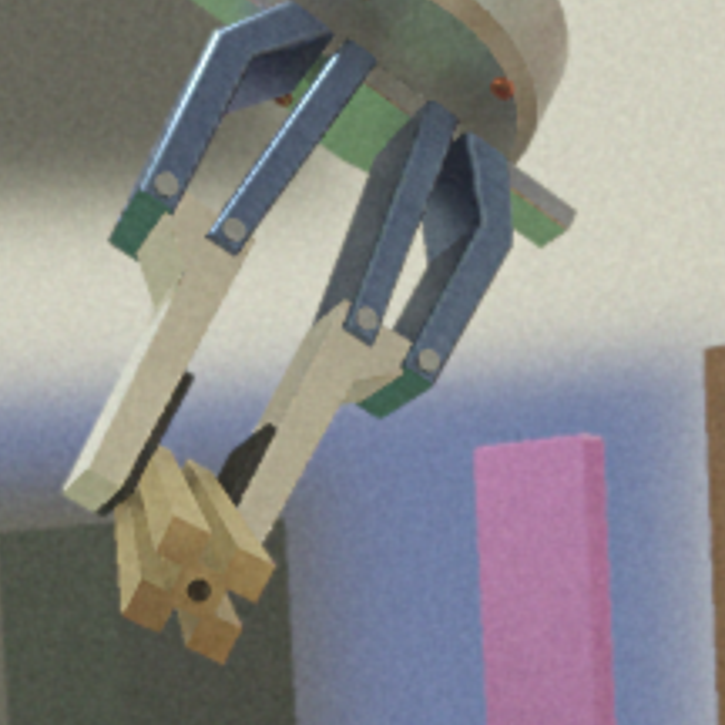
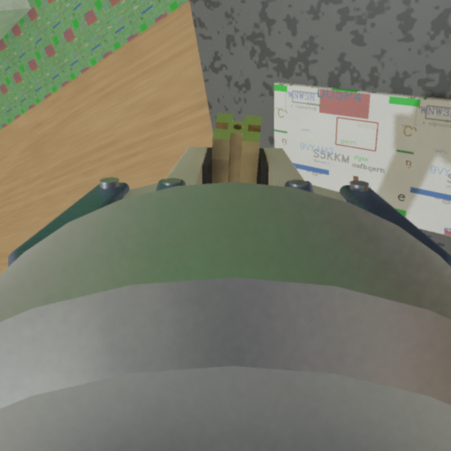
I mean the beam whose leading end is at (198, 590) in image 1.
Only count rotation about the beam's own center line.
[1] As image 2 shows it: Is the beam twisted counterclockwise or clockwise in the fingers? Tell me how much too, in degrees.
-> 4° clockwise
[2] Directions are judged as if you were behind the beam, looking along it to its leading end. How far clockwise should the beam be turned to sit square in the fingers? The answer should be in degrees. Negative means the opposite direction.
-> -4
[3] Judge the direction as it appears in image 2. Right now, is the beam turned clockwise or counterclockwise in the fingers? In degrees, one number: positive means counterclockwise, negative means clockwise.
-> -4
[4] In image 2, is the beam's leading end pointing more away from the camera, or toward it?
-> Away
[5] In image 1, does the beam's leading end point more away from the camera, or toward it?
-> Toward
